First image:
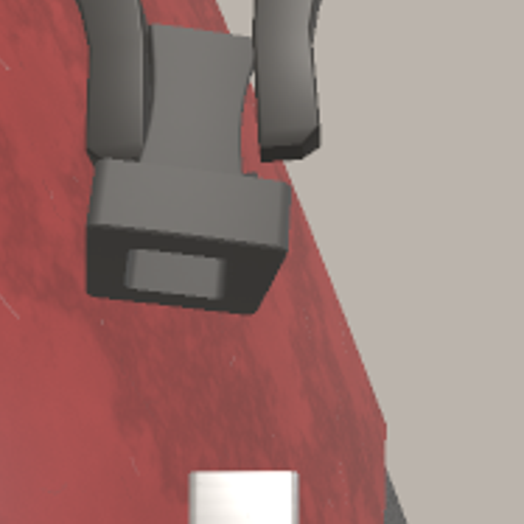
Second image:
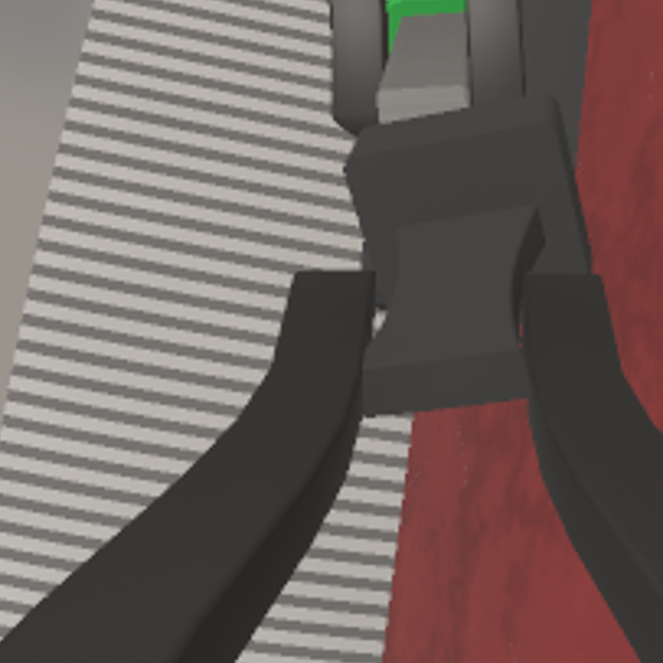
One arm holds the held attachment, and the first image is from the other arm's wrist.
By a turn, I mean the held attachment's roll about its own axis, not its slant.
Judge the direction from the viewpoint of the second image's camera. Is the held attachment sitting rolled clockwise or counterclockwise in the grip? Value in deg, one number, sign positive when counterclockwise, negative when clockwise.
14.6
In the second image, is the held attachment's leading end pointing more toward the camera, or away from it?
Away
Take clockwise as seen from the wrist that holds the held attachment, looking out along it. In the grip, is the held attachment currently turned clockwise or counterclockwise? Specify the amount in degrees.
Counterclockwise, 14.6°
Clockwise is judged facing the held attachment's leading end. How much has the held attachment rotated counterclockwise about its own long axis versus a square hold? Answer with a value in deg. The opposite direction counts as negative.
-14.6
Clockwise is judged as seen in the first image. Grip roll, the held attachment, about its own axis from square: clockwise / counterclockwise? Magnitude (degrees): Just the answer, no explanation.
Clockwise, 14.6°
